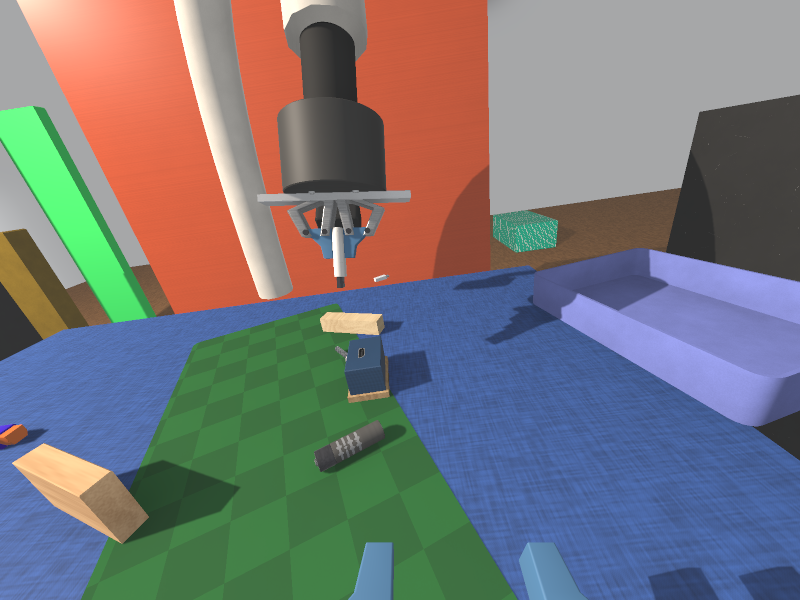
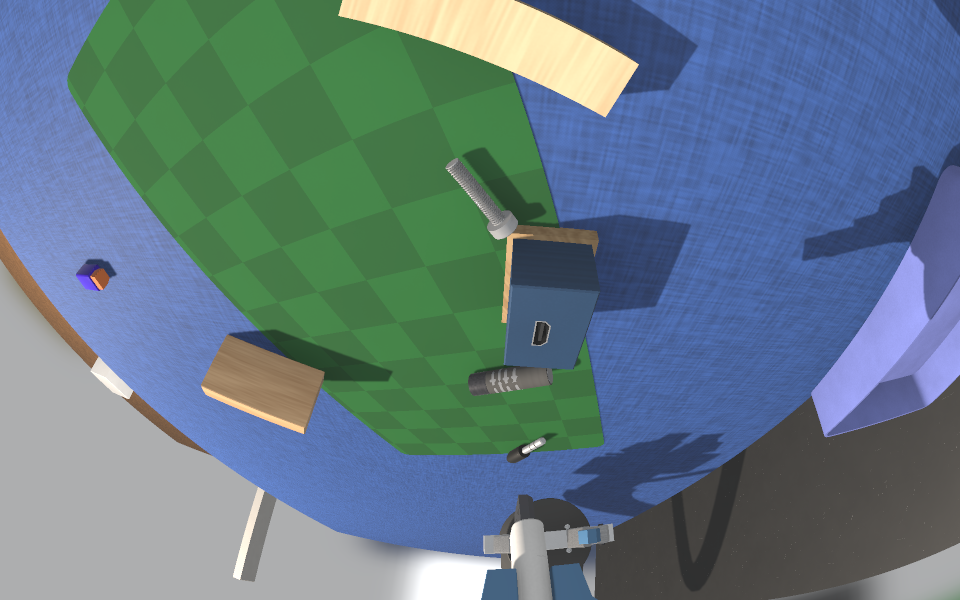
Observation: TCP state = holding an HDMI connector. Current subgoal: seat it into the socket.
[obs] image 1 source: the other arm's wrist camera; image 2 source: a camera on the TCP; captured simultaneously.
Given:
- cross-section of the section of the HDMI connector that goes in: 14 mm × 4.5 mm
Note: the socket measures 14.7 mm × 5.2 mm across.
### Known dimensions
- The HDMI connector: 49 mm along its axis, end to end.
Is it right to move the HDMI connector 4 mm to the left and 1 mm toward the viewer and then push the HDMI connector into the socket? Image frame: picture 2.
Not yet. That move goes the wrong way. Swing the HDMI connector's rear end 8.4° to the left and 16.7° away from the viewer, pivoting on its tip. Move the HDMI connector 4 mm to the right and 1 mm toward the viewer. Then push it straight in.
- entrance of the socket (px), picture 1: (361, 352)
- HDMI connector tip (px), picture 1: (341, 287)
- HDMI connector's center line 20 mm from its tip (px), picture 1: (339, 263)
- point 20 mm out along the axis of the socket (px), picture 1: (357, 334)
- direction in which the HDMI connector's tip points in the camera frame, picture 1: [0.03, 0.99, 0.12]
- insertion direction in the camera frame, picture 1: [0.14, 0.90, 0.41]
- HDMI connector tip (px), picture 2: (523, 505)
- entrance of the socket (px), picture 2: (541, 334)
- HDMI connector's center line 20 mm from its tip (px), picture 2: (529, 563)
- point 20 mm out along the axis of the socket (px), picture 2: (541, 376)
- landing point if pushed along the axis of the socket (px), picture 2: (530, 335)
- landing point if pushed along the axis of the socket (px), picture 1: (357, 353)
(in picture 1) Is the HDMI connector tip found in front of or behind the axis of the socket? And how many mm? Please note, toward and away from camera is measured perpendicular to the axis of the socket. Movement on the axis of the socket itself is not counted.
0 mm
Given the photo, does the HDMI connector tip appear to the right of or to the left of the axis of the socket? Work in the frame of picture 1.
left
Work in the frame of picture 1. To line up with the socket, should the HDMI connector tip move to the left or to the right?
right
